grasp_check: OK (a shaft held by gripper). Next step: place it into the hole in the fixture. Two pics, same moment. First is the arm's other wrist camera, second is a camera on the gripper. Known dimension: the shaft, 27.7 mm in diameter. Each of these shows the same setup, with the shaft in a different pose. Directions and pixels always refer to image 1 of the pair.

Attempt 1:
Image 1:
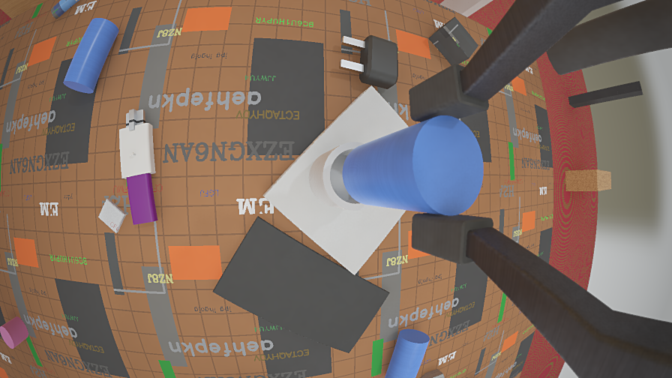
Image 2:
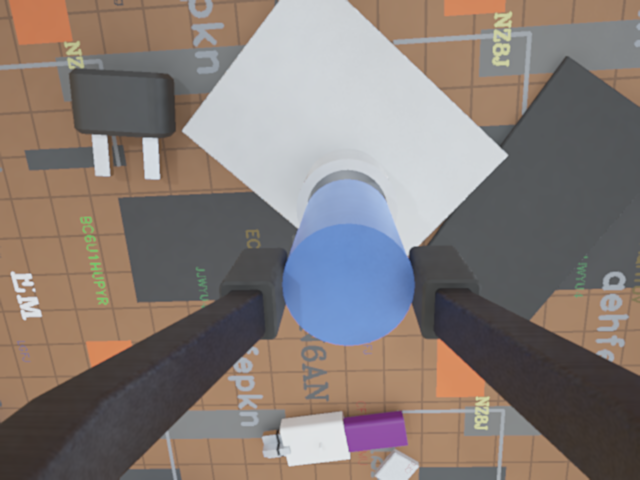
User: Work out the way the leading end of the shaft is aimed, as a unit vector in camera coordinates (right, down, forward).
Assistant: [-0.31, 0.00, 0.95]

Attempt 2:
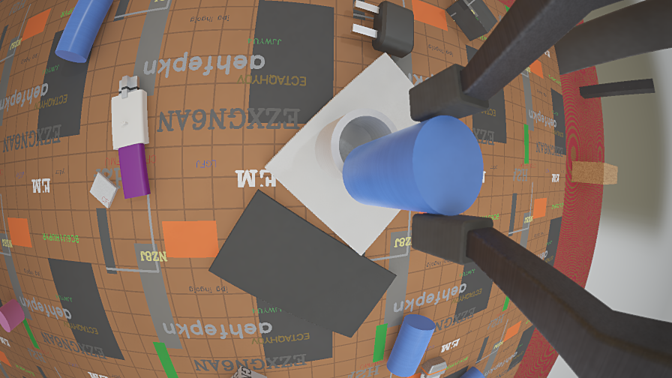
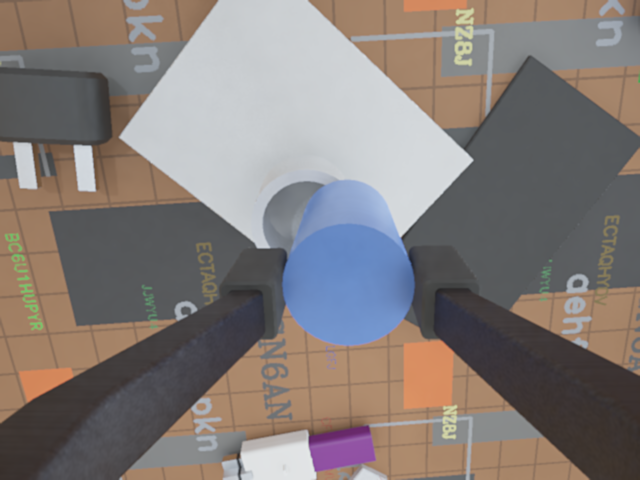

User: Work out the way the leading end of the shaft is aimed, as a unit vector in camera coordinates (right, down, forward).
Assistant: [-0.31, 0.00, 0.95]

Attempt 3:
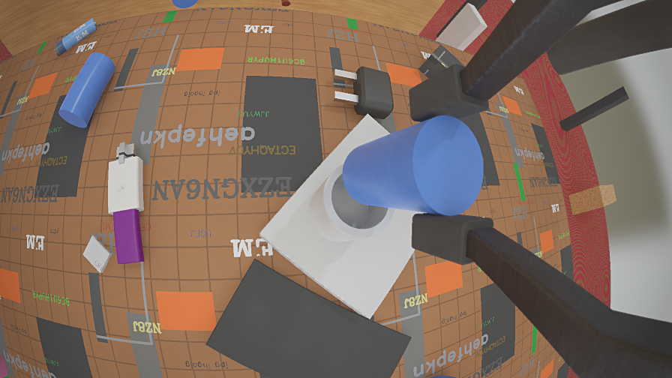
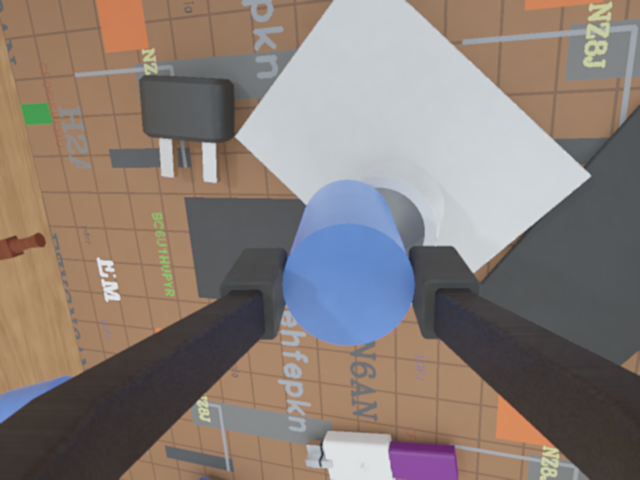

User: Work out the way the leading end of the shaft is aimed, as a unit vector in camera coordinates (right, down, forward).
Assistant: [-0.31, 0.00, 0.95]

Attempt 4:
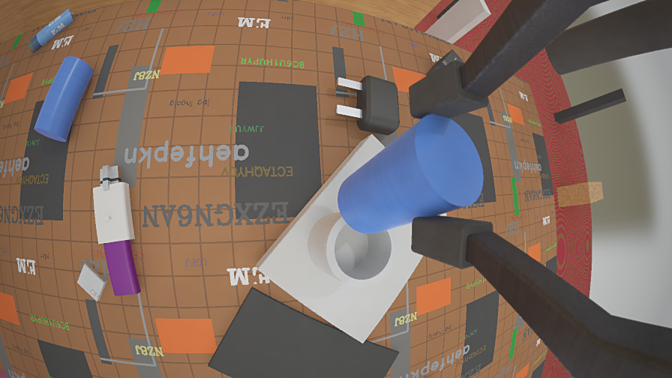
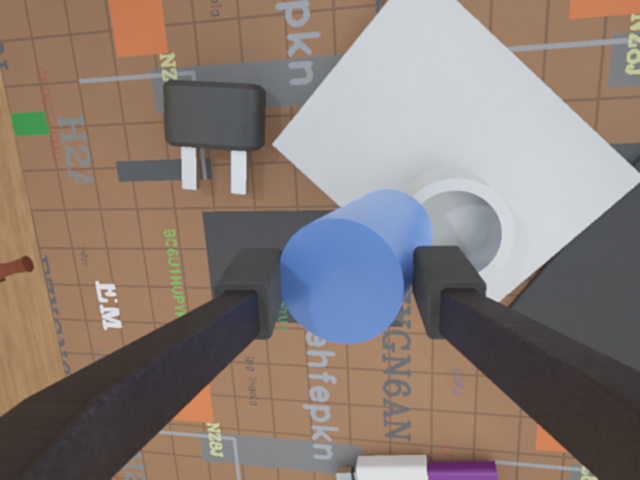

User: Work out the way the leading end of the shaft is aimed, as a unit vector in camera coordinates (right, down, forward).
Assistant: [-0.37, 0.28, 0.89]
